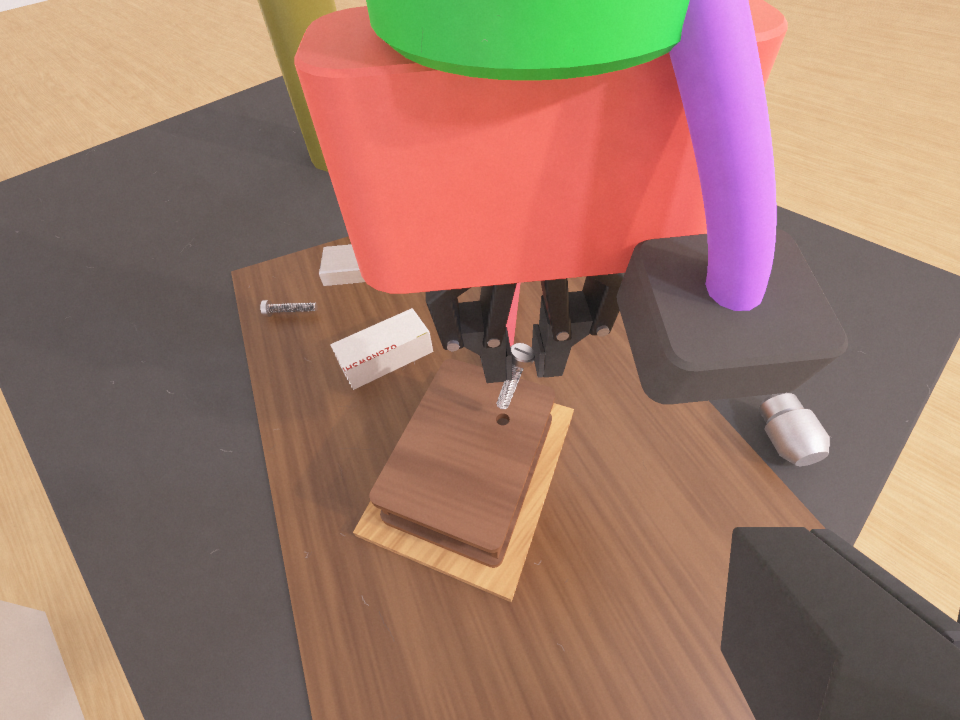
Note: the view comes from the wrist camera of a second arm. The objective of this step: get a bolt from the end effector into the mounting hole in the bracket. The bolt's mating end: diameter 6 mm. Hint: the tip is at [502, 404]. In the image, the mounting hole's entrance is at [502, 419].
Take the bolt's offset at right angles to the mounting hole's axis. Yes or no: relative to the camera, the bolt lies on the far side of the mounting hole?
Yes

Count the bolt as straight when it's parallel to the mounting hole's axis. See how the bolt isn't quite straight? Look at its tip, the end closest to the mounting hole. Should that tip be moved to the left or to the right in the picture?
Right

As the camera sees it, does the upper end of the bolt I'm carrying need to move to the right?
No

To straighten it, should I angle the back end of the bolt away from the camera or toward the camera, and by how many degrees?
Toward the camera, 7 degrees

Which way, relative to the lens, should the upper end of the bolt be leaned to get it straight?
Toward the lens

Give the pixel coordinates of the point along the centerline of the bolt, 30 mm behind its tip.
[518, 362]

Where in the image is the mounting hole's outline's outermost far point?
[502, 413]

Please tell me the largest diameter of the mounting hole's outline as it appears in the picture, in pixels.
14 px

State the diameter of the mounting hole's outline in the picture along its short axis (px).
12 px

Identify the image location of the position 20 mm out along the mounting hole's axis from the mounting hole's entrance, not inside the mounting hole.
[502, 396]

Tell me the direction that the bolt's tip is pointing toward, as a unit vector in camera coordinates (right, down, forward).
[-0.21, 0.68, 0.70]

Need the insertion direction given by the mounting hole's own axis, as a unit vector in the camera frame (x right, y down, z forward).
[0.04, 0.62, 0.79]

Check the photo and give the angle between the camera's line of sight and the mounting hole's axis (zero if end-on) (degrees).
31°

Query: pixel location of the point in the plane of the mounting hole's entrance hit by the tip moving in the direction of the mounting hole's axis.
[502, 414]
